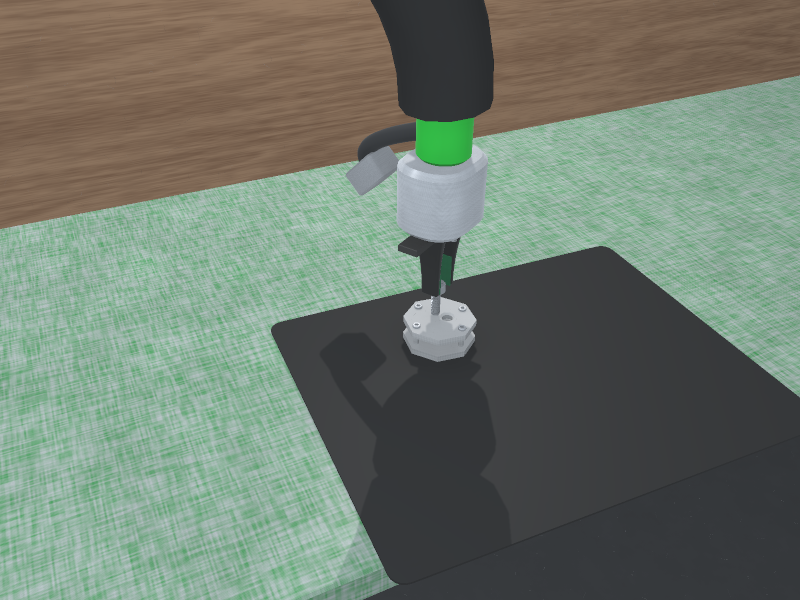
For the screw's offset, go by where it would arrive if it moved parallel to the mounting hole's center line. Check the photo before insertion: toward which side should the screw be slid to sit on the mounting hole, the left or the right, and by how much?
The right, 10.7 mm
